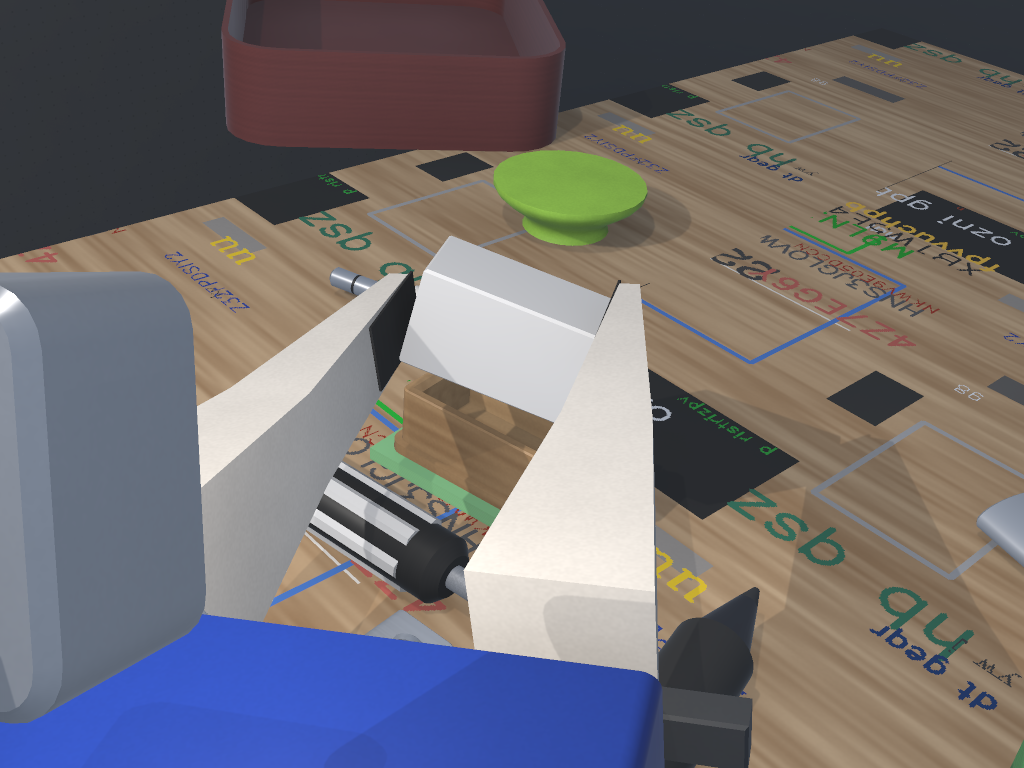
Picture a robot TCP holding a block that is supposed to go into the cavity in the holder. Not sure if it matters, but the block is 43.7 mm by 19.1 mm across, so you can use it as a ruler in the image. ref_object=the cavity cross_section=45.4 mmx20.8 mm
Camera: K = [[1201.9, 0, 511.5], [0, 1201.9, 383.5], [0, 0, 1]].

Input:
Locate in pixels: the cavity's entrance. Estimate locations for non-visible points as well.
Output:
(517, 405)
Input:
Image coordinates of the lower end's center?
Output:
(496, 376)
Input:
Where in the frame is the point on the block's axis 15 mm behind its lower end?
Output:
(513, 325)
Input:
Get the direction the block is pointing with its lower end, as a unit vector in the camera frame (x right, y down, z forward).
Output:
[-0.27, 0.78, 0.57]
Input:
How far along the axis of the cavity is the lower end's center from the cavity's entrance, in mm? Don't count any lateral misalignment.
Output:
15.6 mm
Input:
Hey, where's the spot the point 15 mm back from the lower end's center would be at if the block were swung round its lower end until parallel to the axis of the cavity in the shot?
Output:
(501, 321)
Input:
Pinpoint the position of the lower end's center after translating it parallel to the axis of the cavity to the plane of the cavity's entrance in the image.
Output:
(491, 429)
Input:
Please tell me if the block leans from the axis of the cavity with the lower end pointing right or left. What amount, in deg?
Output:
Left, 11 degrees
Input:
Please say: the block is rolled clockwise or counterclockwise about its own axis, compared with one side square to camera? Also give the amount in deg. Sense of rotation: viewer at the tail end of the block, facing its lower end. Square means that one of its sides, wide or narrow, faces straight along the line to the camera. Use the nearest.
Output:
Clockwise, 5 degrees
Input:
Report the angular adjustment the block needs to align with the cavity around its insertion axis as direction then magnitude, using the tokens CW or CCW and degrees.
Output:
CW 22
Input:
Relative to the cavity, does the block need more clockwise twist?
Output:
Yes.
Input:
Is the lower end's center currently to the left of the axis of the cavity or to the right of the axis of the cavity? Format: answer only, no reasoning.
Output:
Left
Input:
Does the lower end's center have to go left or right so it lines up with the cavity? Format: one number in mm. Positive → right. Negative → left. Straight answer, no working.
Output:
5.8
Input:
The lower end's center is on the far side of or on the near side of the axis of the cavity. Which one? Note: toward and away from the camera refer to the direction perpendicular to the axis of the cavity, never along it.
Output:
Near side
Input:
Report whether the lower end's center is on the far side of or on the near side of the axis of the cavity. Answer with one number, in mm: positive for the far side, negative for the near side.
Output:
-11.1
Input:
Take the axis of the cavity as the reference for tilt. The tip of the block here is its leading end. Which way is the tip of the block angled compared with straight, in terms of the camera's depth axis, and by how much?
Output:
Away from the camera, 2°
